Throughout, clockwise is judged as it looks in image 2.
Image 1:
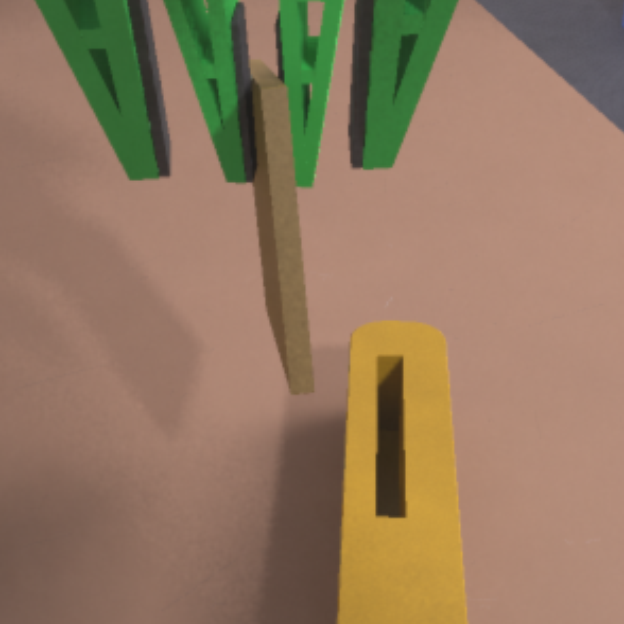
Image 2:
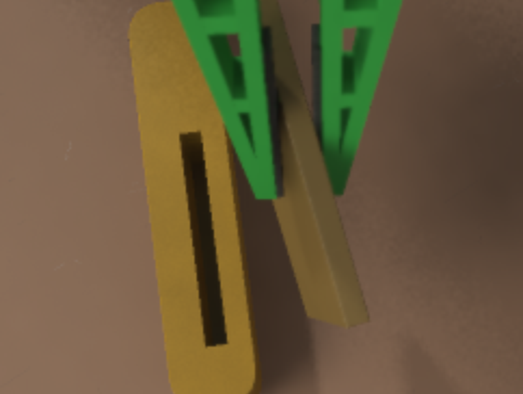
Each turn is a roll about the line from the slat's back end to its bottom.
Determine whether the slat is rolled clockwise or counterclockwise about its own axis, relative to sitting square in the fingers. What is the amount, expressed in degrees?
counterclockwise, 14°

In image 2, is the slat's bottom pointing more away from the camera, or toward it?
away
